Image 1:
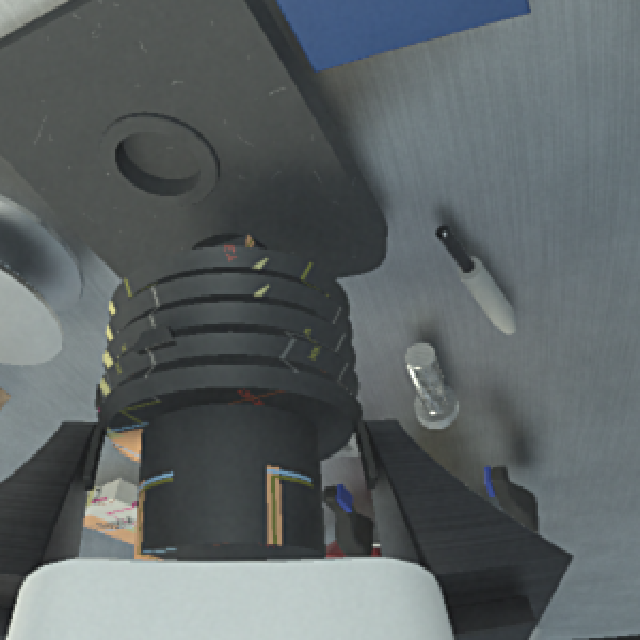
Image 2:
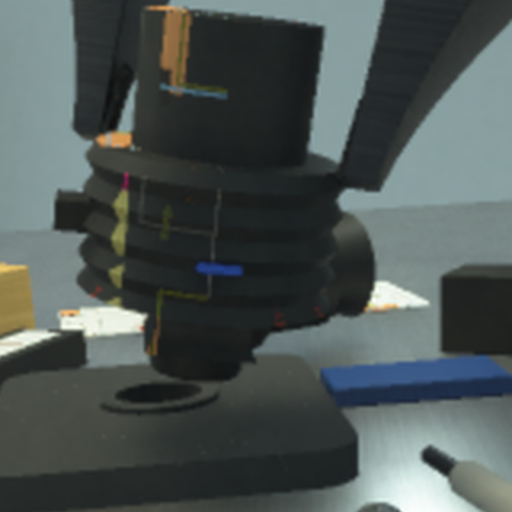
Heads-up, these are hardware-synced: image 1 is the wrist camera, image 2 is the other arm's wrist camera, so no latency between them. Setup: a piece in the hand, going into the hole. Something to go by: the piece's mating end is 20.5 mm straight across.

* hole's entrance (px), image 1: (157, 165)
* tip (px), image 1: (229, 258)
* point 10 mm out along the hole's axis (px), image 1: (145, 195)
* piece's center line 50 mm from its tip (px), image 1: (230, 454)
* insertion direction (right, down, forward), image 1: [0.21, -0.74, 0.64]
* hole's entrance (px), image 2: (158, 392)
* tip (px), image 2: (194, 368)
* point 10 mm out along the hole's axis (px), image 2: (155, 351)
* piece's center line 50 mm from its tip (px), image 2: (220, 135)
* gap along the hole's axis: 11 mm
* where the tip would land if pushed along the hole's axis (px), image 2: (198, 415)
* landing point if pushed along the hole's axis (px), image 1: (237, 225)

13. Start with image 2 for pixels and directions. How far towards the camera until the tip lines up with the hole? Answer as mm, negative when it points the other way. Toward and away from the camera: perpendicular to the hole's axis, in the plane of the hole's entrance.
-25

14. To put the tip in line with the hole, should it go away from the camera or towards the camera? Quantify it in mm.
away, 25 mm

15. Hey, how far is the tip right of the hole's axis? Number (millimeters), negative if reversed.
9

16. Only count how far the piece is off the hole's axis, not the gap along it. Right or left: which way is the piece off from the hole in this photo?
It's off to the right.

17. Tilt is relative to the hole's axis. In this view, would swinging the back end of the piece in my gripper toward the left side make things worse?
No

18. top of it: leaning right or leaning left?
right

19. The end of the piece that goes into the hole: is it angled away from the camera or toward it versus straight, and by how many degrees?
Away from the camera, 5.8°

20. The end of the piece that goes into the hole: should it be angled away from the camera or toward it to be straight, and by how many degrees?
Toward the camera, 5.8°
